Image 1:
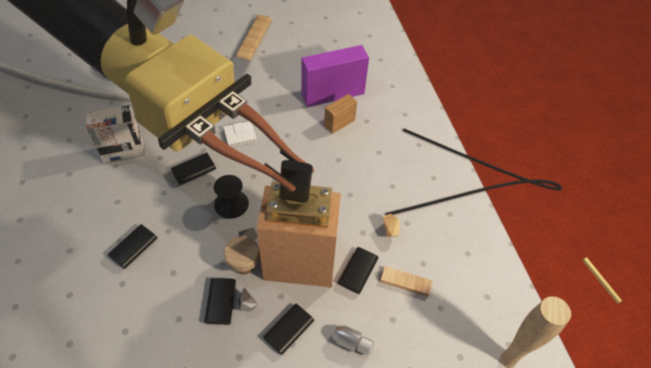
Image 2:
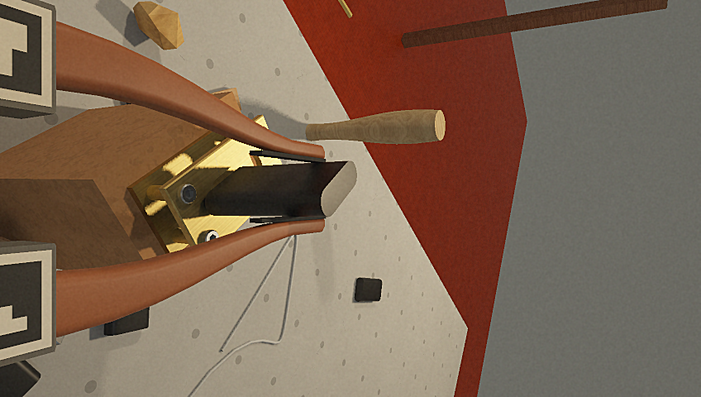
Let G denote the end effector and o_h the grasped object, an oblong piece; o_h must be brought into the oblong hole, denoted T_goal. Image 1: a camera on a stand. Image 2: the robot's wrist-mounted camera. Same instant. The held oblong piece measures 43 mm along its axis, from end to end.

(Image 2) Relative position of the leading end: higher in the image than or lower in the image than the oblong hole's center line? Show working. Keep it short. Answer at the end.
Leading end at x=229, y=190, oblong hole at x=238, y=180
Gap along the axis ≈ 1.0 mm
Pushed straight in, it lands at x=227, y=190
Its miss has a component of 9.8 px down in the image
Scale that way ≈ 2.88 px/mm
Offset = 9.8 / 2.88 = 3.4 mm
So: lower
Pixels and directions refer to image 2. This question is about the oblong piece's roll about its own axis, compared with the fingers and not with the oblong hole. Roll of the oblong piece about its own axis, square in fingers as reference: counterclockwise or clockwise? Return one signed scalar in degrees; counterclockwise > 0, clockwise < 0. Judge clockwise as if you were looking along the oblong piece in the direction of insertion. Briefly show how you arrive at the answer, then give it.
Across its leading end, its midline runs from x=224, y=179 to x=233, y=200
Square in the fingers, that would run from x=229, y=177 to x=229, y=202
So it's rolled about 31° counterclockwise
So: 31
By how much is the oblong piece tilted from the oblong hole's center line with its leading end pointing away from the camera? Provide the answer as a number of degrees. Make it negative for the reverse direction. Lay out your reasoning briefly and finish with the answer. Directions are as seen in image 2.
If it were straight, the oblong piece would be seen about 45° from end-on
It's seen about 48° from end-on
Its tail end leans 48 - 45 = 3° farther from the camera, so its leading end points closer to the camera
So: -3
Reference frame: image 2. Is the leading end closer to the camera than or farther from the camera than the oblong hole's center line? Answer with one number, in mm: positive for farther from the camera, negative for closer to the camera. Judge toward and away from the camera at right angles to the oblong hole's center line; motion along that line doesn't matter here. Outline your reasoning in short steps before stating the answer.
Image 2: leading end at x=229, y=190, oblong hole at x=238, y=180
Image 1: leading end at x=293, y=196, oblong hole at x=301, y=198
Let g be the gap along the axis, d the offset away from image 2's camera, and s the offset downward in image 2
s ≈ 3.4 mm
In image 2 it looks -3.1 mm out along the axis: 0.71 g + 0.7 d - 0.01 s = -3.1
In image 1 it looks 1.3 mm out along the axis: 0.55 g - 0.54 d - 0.64 s = 1.3
Solving: g = 1.0 mm, d = -5.4 mm
So: -5.4
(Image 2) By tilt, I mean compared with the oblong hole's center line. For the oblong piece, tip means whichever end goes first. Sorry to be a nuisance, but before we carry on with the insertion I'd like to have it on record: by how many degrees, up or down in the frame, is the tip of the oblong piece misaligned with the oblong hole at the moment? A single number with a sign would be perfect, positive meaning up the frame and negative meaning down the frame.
-2°
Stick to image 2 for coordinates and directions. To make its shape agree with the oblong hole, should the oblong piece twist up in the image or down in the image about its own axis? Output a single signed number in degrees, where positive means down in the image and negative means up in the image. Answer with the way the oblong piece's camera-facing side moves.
2
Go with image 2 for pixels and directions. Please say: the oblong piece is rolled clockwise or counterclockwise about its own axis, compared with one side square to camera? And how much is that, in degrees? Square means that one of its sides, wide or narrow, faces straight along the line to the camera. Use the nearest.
counterclockwise, 30 deg
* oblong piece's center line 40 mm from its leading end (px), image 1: x=296, y=168
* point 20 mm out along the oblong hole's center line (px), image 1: x=301, y=184
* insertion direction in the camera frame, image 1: [-0.03, 0.57, 0.82]
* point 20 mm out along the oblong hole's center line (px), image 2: x=283, y=180
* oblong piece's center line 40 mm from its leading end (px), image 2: x=330, y=187
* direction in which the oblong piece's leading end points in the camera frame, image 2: [-0.89, 0.01, 0.46]
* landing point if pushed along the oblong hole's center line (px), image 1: x=293, y=197
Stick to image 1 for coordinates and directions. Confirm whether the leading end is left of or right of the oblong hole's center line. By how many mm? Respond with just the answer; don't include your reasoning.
left, 6.3 mm
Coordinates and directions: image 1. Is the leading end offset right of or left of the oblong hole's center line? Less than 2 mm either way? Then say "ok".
left
